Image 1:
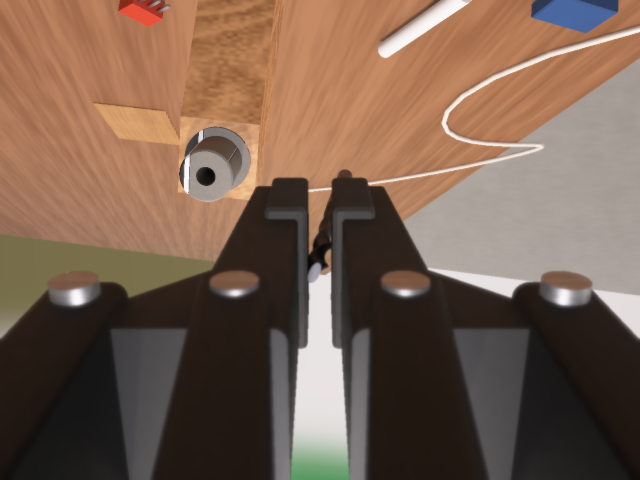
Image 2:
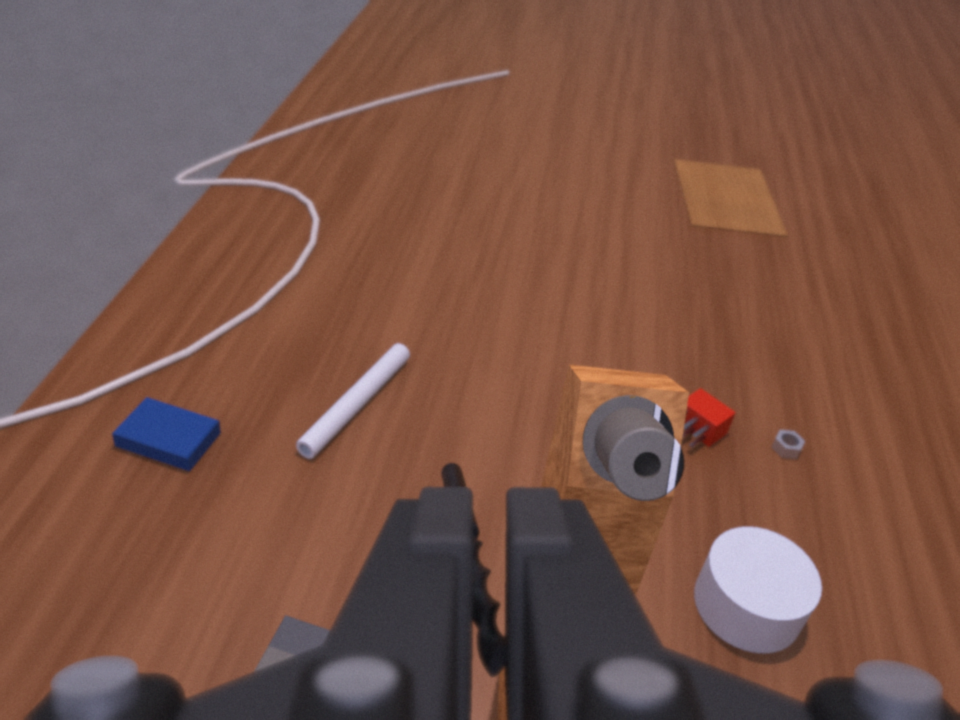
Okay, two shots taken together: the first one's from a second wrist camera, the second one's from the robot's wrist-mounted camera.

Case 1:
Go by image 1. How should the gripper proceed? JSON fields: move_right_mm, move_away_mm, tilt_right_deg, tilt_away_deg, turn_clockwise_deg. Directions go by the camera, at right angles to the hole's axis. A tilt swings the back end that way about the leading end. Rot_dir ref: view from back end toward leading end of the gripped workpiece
{"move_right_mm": -29.1, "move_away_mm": 10.9, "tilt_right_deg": 5, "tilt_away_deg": -1, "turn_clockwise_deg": 0}
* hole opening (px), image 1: (205, 176)
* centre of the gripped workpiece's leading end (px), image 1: (345, 176)
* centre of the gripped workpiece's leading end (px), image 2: (451, 472)
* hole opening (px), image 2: (647, 465)
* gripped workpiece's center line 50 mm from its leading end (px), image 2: (489, 623)
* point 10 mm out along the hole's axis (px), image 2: (661, 483)
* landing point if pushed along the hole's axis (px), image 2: (451, 469)
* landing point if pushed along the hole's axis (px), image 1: (345, 174)
